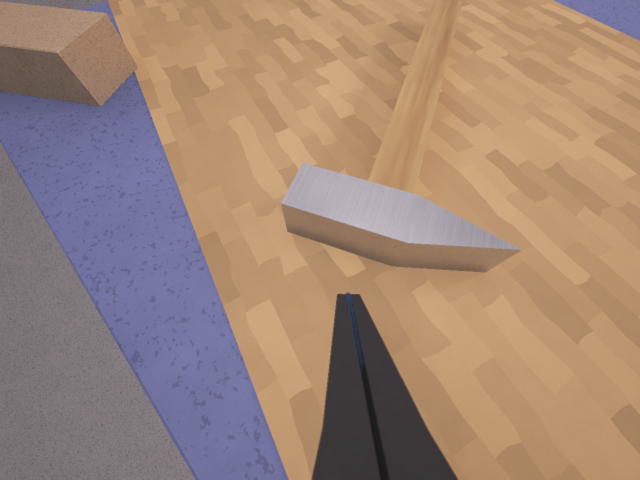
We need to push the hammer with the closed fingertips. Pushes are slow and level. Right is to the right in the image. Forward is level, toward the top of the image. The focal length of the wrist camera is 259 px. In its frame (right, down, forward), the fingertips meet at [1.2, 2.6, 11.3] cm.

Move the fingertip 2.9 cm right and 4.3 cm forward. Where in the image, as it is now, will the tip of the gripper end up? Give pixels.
[400, 217]

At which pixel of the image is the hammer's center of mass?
[380, 197]

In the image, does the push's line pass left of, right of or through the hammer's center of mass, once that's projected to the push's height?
Right of it

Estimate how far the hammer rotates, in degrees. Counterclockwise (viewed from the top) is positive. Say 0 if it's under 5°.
10
